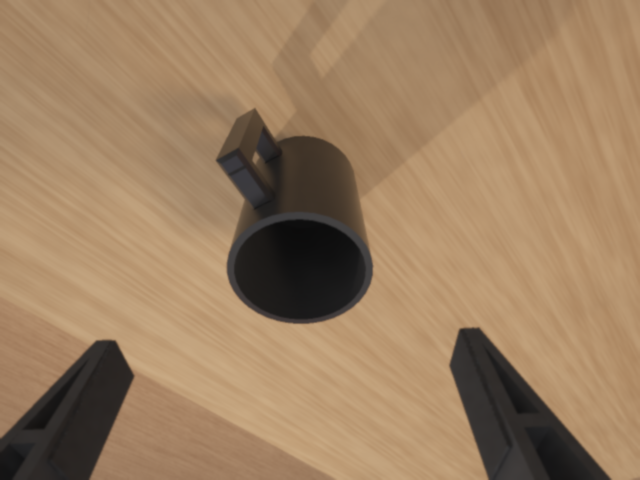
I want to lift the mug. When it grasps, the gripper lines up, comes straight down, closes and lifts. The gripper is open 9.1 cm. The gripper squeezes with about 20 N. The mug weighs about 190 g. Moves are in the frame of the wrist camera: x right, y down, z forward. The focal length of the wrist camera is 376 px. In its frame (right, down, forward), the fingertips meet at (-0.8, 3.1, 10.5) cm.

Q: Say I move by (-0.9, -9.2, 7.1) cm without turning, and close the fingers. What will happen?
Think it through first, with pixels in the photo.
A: Open fingertips: (185, 112) and (380, 105)
Their height above the table: 4.7 cm
Way in: clear.
The fingers overlap it by 3.0 cm from their tips.
They only catch its edge, so the first finger pushes it aside.
Answer: A finger catches its edge, and pushes it aside.

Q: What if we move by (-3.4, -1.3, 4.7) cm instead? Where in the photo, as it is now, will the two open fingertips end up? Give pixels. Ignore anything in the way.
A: (101, 288) and (327, 280)

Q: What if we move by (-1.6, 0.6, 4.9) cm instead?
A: (148, 334) and (371, 326)
